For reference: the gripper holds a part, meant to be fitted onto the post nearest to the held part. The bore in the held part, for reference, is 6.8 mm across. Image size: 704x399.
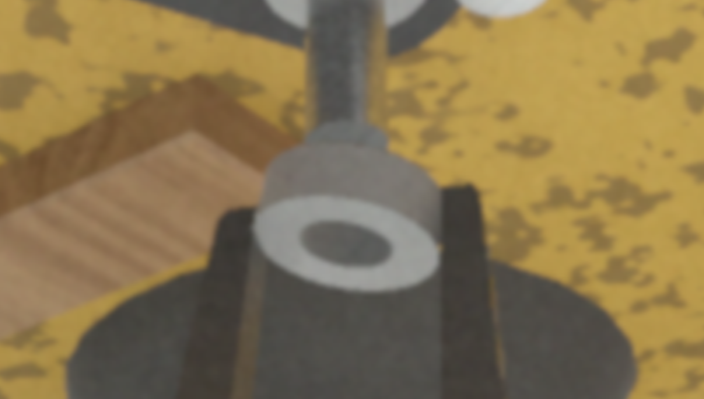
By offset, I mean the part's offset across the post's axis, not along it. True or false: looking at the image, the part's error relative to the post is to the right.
True
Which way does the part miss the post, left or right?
right
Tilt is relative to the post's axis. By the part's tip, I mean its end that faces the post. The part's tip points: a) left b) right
b
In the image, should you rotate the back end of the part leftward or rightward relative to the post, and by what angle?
Rightward, 10°
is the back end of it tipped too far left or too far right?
left
